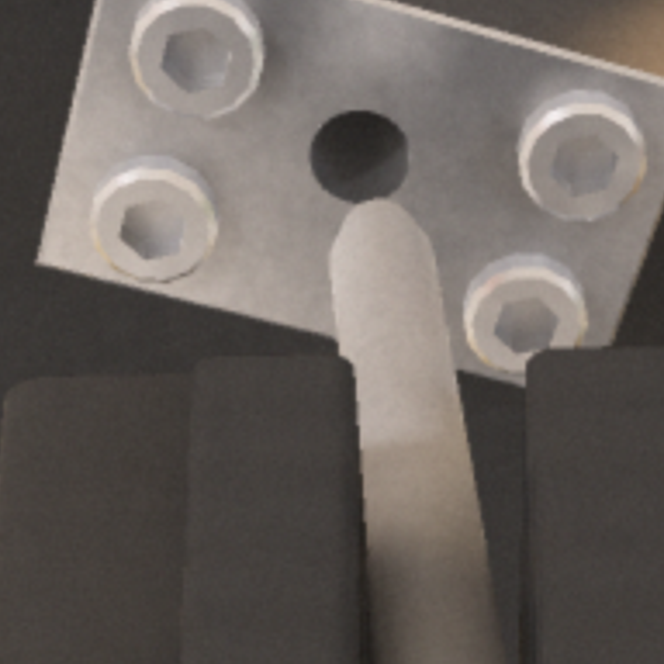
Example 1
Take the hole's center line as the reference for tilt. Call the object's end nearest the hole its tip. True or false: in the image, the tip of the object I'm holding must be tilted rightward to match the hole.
True
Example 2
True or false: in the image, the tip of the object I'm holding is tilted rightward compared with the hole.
False
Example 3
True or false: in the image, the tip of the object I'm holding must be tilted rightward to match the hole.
True
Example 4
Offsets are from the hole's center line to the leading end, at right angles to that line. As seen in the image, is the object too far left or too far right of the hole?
Too far right
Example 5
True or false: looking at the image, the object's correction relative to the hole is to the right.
False
